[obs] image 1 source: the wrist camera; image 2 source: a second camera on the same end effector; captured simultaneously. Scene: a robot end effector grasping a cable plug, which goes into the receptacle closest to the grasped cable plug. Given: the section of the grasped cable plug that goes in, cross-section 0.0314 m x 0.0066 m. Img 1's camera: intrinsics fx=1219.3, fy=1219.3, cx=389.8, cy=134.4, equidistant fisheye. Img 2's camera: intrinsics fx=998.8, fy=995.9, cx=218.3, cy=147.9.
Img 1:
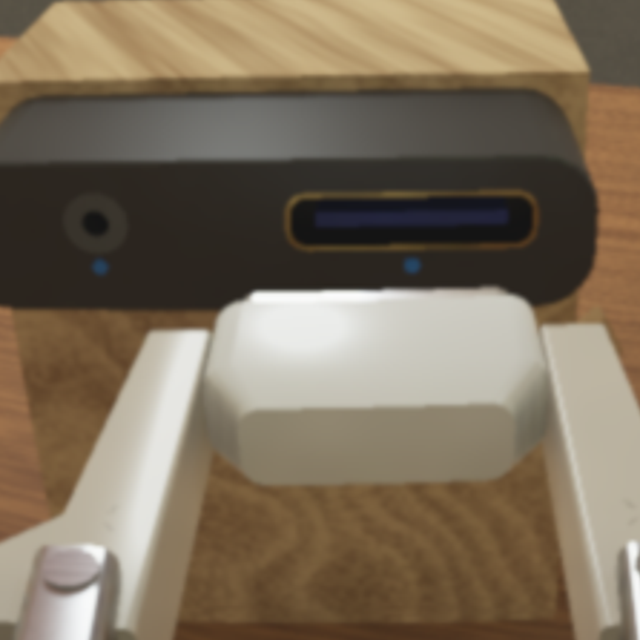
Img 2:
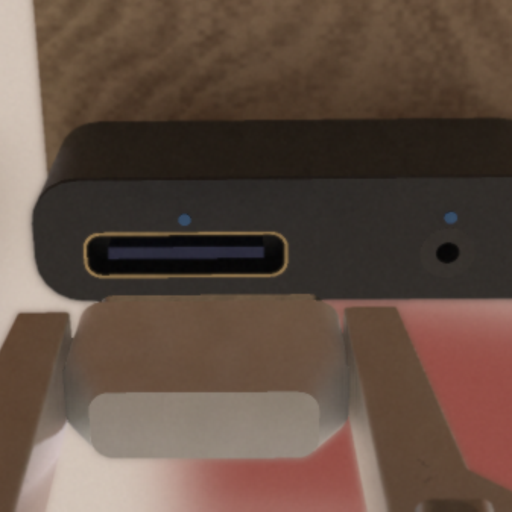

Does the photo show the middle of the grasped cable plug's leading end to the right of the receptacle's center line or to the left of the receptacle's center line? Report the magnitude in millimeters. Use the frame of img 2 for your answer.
Right, 4 mm

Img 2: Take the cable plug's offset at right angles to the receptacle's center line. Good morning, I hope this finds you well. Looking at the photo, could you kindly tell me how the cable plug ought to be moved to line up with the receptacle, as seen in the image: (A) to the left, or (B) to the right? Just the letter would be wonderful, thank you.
A

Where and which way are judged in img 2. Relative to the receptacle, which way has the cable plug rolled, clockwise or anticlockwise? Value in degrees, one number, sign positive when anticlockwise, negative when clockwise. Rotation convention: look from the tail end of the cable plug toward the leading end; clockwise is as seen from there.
0

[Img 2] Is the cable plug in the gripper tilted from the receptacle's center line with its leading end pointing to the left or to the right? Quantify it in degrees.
Right, 1 degree

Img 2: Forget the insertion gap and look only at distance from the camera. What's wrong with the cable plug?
Too close to the camera.

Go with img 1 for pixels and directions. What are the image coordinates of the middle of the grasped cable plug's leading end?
(375, 316)

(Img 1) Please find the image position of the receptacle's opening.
(411, 221)

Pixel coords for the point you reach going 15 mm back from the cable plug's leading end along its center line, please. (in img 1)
(376, 387)

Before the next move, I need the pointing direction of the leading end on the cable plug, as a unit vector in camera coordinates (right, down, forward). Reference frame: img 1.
[-0.01, -0.36, 0.93]

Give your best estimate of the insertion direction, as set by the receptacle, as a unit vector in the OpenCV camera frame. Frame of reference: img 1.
[0.00, -0.36, 0.93]

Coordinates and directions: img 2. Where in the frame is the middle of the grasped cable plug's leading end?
(211, 314)

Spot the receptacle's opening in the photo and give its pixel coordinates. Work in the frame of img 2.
(185, 254)

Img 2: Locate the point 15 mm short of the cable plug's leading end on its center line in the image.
(207, 375)

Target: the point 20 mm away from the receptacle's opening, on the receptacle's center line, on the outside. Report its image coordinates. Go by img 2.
(179, 318)

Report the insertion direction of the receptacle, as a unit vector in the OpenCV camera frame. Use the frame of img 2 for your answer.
[0.01, -0.35, 0.93]

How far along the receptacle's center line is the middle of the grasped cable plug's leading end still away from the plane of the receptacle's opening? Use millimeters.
22 mm

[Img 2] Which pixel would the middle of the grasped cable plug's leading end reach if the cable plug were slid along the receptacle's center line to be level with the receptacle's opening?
(213, 244)

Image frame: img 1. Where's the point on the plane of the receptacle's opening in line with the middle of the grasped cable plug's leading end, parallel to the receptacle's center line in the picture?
(377, 233)
